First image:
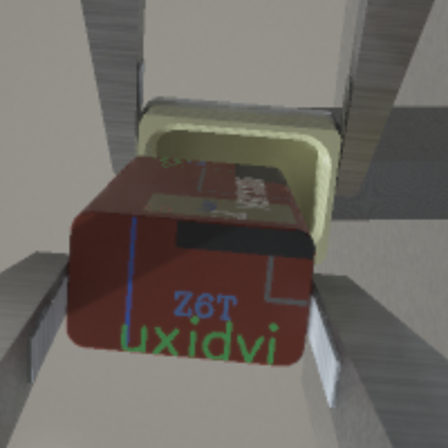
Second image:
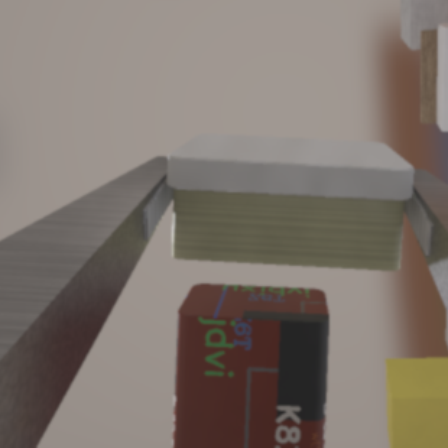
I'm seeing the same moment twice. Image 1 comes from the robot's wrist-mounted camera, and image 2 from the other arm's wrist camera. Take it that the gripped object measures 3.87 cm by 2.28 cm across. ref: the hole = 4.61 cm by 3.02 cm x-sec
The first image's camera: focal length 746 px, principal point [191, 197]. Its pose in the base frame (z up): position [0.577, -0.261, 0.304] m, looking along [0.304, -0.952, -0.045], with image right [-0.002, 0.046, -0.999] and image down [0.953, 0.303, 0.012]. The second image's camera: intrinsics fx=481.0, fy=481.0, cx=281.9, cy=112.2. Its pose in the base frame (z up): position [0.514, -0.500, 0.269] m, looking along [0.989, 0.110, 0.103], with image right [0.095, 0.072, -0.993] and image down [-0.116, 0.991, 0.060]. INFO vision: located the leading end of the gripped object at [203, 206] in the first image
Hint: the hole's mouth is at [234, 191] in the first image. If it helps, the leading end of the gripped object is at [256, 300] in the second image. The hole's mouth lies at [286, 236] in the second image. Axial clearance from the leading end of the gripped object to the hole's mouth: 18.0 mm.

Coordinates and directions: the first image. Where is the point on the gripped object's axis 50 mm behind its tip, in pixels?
[193, 260]
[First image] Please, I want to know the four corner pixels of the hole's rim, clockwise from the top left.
[152, 128], [326, 143], [313, 251], [146, 236]
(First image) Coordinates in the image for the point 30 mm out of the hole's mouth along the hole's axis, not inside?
[232, 225]
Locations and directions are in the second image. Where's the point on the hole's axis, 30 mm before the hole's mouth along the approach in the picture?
[281, 343]
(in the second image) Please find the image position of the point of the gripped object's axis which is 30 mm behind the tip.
[251, 411]
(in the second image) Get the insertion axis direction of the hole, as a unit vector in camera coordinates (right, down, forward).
[0.05, -0.99, -0.09]
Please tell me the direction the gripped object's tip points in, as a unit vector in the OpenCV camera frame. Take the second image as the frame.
[0.04, -1.00, 0.00]
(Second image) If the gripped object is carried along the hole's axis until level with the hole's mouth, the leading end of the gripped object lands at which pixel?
[258, 235]
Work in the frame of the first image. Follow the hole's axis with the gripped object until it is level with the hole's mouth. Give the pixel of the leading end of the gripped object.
[207, 187]
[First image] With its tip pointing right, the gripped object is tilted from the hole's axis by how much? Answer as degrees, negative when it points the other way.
-0.4
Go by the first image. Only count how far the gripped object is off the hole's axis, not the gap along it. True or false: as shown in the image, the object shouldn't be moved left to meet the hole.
True
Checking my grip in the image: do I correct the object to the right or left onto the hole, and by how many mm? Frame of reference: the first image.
Right, 7.4 mm
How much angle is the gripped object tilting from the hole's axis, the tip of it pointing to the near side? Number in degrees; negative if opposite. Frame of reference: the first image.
-5.3
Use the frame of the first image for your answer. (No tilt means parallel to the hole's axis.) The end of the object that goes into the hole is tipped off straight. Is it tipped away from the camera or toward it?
away
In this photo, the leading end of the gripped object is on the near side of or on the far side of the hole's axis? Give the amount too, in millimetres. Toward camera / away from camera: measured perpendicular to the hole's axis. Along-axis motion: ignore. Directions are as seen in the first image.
0.0 mm
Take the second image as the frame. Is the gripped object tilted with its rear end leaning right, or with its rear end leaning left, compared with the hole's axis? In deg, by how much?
Right, 0.4°
